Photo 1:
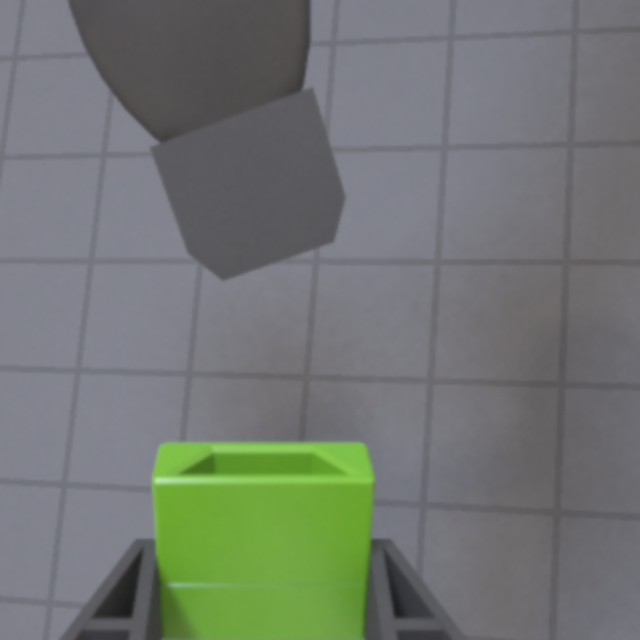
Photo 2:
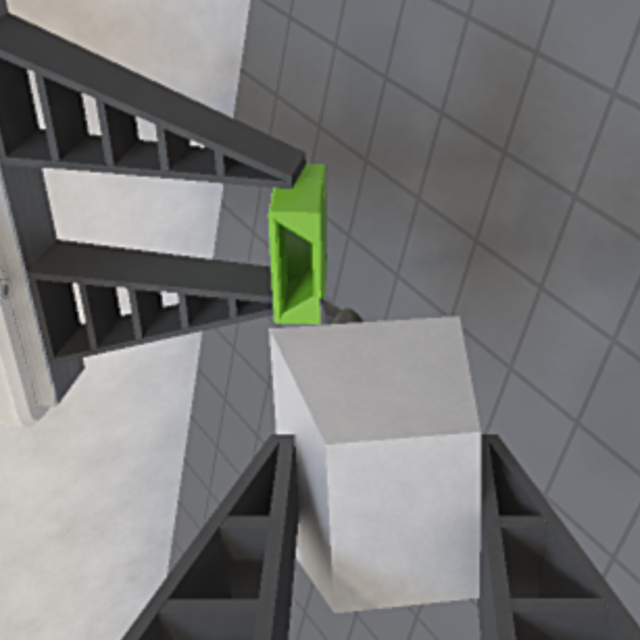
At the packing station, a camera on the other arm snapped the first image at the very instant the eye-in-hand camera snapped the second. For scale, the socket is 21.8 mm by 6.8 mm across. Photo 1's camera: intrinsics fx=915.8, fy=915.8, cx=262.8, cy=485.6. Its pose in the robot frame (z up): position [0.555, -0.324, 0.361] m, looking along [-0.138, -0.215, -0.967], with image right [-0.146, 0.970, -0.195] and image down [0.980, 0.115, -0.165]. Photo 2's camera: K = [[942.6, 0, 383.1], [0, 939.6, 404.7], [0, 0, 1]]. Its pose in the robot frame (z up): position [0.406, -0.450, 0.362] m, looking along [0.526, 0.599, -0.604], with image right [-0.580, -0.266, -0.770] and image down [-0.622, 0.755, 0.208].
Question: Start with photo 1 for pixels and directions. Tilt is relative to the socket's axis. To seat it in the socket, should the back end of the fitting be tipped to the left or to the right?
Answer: right
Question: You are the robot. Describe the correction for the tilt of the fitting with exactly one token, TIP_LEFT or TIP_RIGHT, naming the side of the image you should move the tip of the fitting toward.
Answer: TIP_LEFT
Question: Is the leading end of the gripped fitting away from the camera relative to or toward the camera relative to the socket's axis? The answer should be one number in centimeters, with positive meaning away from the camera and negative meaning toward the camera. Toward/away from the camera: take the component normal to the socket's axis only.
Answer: 0.86
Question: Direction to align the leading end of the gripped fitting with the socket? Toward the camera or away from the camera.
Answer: toward
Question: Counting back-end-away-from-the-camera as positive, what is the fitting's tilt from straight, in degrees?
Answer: 9 degrees
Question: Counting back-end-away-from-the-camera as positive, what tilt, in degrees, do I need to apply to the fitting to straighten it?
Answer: -9 degrees
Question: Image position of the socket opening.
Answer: (263, 459)
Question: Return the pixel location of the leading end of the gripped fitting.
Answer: (277, 260)
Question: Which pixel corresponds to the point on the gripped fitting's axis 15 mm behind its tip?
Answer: (236, 133)
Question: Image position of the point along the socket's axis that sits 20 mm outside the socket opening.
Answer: (263, 301)
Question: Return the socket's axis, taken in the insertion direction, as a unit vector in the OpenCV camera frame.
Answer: [0.00, 0.88, 0.47]
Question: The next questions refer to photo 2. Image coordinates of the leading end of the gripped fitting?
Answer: (333, 340)
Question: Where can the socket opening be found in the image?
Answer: (296, 271)
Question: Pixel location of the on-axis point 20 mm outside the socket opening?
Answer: (289, 324)
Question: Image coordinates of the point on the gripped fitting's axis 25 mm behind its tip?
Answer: (349, 380)
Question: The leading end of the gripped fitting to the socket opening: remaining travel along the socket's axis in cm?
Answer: 2.25 cm
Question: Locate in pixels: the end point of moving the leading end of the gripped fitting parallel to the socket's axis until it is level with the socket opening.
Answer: (338, 279)
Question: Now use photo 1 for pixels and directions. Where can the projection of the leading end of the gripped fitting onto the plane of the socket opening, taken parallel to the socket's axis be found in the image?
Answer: (276, 430)
